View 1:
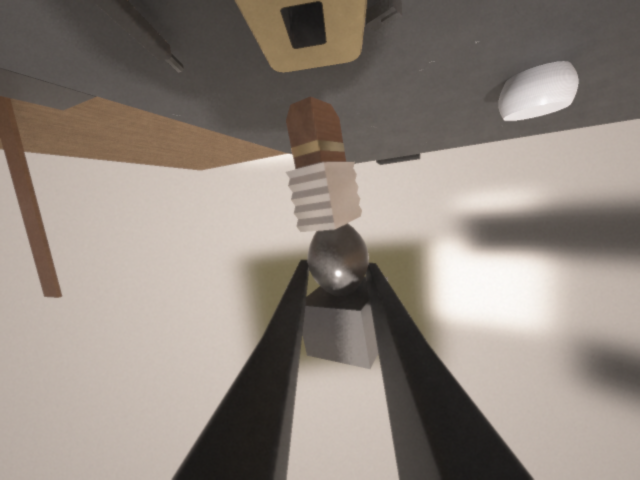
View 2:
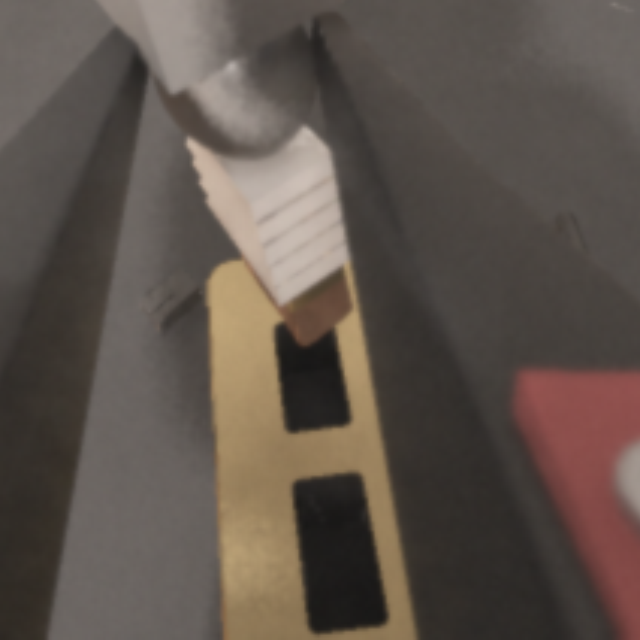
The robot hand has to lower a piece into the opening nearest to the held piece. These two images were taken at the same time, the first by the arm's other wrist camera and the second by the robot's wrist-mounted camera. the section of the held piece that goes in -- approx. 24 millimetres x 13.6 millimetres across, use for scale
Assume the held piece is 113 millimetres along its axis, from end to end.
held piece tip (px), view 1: x=311, y=104
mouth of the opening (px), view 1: x=305, y=28
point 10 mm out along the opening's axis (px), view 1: x=308, y=54
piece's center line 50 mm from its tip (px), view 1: x=331, y=219
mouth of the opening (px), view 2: x=310, y=371
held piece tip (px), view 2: x=302, y=301
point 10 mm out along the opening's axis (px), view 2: x=306, y=349
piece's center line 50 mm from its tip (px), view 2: x=255, y=141
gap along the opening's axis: 29.5 mm
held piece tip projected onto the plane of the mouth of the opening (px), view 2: x=313, y=370
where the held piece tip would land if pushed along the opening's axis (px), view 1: x=303, y=28
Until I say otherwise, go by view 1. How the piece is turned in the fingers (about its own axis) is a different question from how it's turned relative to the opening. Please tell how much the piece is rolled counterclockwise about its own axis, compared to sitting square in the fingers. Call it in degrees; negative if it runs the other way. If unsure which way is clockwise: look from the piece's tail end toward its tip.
29
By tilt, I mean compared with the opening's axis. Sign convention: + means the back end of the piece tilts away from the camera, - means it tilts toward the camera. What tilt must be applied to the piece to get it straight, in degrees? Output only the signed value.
-3
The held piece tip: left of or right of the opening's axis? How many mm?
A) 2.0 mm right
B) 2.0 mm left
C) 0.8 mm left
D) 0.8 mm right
C
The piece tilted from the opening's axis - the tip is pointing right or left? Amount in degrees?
left, 5 degrees
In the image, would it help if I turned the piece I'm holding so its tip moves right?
Yes
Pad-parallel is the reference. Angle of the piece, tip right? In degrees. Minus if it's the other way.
-13
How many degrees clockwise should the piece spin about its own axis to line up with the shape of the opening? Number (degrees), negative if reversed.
26
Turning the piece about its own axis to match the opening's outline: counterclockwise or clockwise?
clockwise
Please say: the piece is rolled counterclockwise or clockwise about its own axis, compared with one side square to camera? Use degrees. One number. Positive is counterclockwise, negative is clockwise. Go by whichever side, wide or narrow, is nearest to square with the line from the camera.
29
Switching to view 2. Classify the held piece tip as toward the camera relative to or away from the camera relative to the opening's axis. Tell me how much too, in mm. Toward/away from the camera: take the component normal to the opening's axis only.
away, 0.1 mm
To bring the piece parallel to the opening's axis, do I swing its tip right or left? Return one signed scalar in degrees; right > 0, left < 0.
-4
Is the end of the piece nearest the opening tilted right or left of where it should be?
right
